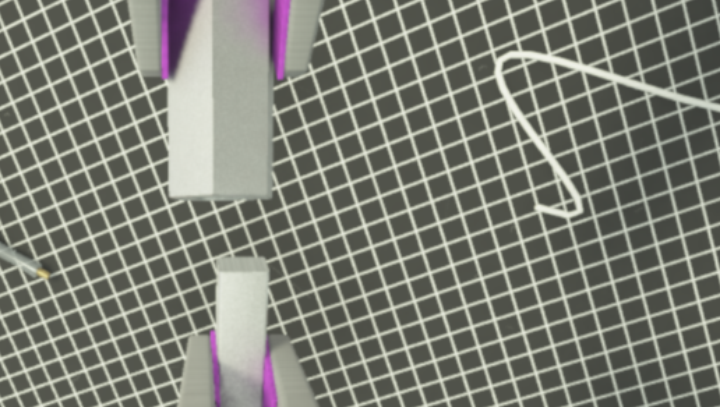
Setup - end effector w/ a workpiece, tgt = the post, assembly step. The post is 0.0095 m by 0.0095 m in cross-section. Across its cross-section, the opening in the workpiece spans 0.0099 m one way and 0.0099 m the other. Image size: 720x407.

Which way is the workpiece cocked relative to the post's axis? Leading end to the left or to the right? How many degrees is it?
1° right
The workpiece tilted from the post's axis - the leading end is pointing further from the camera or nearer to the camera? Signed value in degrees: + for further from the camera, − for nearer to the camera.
-15
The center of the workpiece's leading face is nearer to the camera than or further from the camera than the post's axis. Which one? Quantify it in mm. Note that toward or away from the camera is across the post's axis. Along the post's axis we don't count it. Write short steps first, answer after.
Leading end at (222, 198), post at (242, 264)
Gap along the axis ≈ 11.0 mm
Pushed straight on, it lands at (221, 251)
Its miss has a component of 12.1 px further from the camera
Scale that way ≈ 1.5 px/mm
Offset = 12.1 / 1.5 = 8.1 mm
So: 8.1 mm further
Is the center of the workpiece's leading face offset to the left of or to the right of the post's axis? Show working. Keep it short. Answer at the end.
Leading end at (222, 198), post at (242, 264)
Gap along the axis ≈ 11.0 mm
Pushed straight on, it lands at (221, 251)
Its miss has a component of 21.7 px to the left
Scale that way ≈ 5.03 px/mm
Offset = 21.7 / 5.03 = 4.3 mm
So: left
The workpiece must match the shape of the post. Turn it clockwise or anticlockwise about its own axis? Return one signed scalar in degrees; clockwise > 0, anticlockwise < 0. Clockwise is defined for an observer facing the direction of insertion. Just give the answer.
-12
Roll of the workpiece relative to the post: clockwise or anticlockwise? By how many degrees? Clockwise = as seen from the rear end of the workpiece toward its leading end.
12° clockwise
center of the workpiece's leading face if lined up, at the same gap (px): (244, 208)
